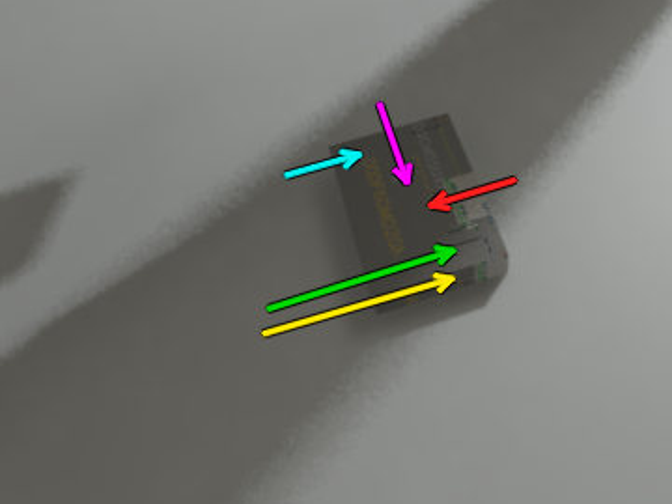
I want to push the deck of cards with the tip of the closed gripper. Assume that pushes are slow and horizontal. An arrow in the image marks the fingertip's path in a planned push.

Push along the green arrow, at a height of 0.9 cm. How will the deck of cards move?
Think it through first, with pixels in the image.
The push goes from (269, 308) to (452, 250).
In the image, it goes mostly right.
The center of mass is at (414, 207).
The push's line passes below the center of mass.
Pushing right, below the center of mass, turns it counterclockwise.
Answer: It slides, and turns counterclockwise by about 40° (seen from above).
